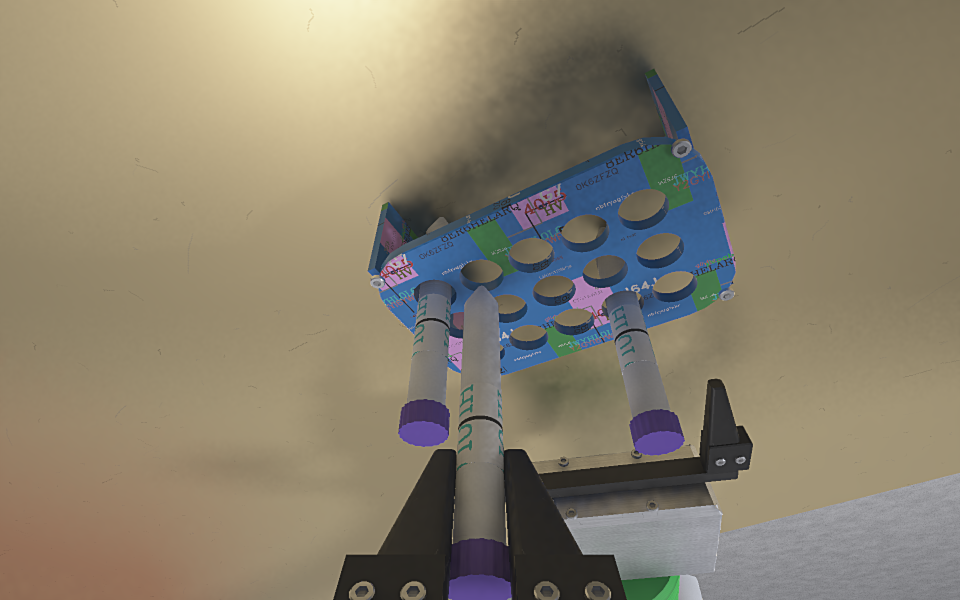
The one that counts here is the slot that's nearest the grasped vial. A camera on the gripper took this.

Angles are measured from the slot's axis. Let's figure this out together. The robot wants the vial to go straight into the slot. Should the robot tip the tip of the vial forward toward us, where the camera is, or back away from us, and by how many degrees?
Forward toward us, 8 degrees.

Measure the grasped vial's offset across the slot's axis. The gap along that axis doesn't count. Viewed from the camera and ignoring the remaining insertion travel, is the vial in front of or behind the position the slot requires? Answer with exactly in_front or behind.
behind

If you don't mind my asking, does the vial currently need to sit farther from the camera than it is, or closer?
closer

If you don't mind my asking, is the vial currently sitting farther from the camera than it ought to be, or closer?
farther
